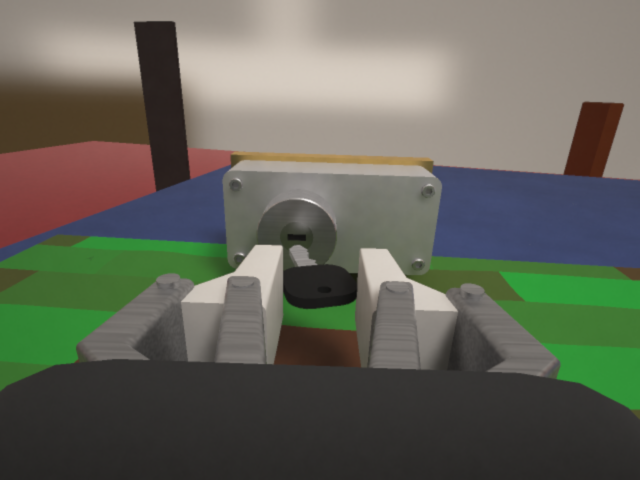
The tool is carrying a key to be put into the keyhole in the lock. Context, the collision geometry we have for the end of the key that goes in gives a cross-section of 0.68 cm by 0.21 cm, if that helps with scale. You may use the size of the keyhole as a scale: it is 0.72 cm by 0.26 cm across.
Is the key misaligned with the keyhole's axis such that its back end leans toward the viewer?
yes

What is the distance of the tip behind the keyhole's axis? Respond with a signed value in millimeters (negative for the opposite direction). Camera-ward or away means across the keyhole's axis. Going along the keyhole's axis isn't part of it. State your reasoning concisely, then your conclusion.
Tip at (296, 248), keyhole at (296, 237)
Gap along the axis ≈ 10.5 mm
Pushed straight in, it lands at (298, 237)
Its miss has a component of 0.5 px toward the viewer
Scale that way ≈ 2.42 px/mm
Offset = 0.5 / 2.42 = 0.2 mm
=> -0.2

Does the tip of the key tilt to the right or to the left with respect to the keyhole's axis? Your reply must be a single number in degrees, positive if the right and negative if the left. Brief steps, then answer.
Tip at (296, 248)
30 mm back along its center line: (319, 286)
If it were straight, that would be at (289, 288)
The difference has a component of 29.1 px to the right
At about 3.5 px/mm, that's 29.1 / 3.5 = 8.3 mm
Its back end leans asin(8.3 / 30) = 16° that way, so its tip points to the left
=> -16

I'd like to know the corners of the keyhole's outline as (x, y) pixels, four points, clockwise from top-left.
(287, 234), (306, 234), (306, 240), (287, 240)

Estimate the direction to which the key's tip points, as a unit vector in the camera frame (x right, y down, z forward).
[-0.27, -0.35, 0.90]

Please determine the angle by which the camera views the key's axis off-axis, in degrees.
25
